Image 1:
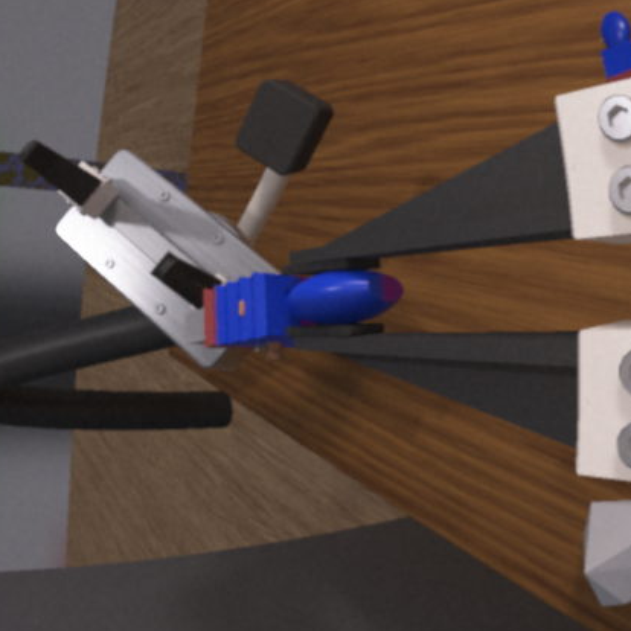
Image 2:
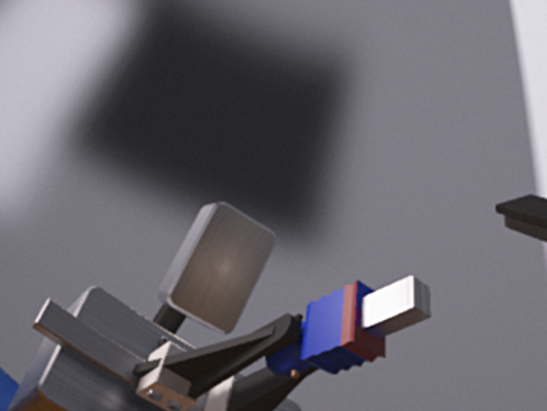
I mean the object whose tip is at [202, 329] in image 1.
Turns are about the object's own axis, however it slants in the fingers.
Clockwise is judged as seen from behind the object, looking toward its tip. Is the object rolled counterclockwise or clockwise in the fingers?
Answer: clockwise

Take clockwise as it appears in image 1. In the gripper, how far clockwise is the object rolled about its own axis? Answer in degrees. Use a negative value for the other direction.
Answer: +6

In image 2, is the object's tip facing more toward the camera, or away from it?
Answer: toward

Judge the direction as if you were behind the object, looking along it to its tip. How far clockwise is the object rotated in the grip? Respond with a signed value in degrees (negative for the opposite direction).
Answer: +6
